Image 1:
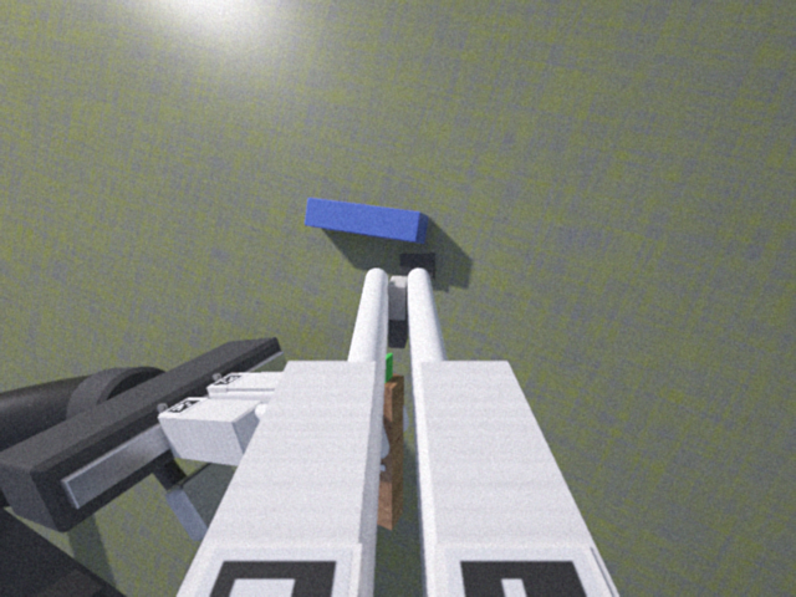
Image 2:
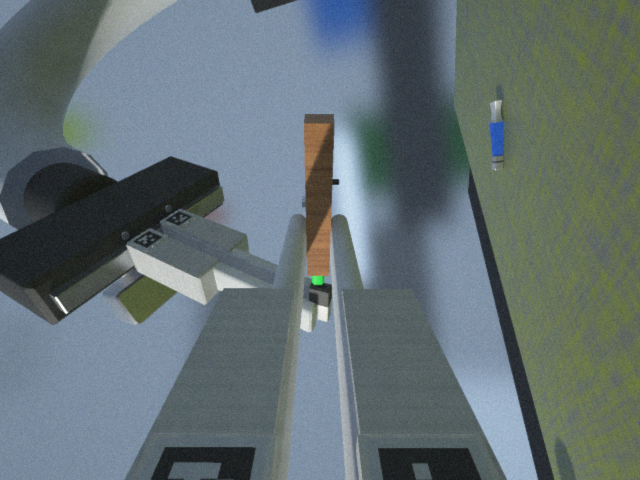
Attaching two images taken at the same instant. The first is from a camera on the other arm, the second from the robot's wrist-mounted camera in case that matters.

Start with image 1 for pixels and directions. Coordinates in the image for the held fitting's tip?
[387, 356]
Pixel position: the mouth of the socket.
[398, 342]
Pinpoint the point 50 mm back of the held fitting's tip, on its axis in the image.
[387, 462]
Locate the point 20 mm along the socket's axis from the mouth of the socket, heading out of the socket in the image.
[398, 388]
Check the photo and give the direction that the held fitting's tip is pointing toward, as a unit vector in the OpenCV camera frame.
[0.01, -0.94, -0.34]
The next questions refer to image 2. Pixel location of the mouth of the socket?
[320, 285]
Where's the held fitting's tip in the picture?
[318, 283]
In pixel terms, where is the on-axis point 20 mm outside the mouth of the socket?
[321, 256]
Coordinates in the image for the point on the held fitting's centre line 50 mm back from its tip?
[318, 195]
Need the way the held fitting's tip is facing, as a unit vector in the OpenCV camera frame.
[-0.01, 0.78, 0.63]
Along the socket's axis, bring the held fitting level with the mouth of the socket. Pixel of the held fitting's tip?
[318, 291]
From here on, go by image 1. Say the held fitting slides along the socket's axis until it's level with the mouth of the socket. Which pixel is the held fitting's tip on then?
[387, 341]
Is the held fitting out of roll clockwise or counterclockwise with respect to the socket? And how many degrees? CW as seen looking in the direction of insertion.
Counterclockwise, 19°
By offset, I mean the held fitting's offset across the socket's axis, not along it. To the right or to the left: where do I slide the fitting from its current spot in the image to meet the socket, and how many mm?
To the right, 4.2 mm
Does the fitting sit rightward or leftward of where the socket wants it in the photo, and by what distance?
Leftward, 4.2 mm
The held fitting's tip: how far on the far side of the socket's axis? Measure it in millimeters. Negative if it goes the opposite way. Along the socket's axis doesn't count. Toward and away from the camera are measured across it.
0.7
